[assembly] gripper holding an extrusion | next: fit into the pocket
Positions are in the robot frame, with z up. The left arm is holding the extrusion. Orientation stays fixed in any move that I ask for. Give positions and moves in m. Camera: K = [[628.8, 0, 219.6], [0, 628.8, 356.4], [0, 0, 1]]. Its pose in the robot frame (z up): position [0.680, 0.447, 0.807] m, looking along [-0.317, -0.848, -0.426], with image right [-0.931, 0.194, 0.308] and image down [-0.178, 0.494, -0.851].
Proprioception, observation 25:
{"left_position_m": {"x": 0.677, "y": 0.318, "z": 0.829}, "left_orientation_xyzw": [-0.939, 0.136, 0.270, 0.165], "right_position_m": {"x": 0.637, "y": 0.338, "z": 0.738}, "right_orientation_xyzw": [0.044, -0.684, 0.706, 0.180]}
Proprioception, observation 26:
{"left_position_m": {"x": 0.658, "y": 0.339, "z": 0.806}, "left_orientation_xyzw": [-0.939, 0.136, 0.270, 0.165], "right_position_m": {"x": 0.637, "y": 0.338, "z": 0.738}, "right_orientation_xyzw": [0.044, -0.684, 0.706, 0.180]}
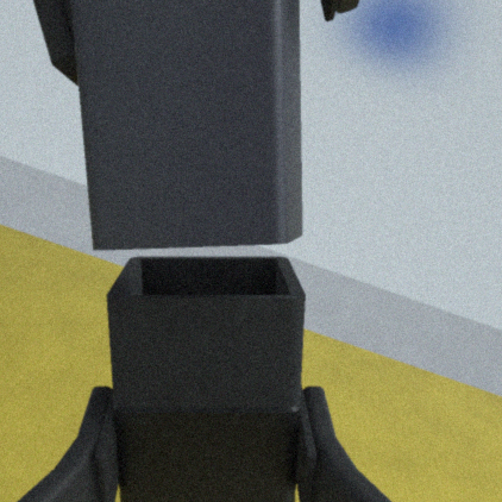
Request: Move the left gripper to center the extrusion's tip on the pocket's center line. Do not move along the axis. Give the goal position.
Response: {"x": 0.654, "y": 0.321, "z": 0.804}
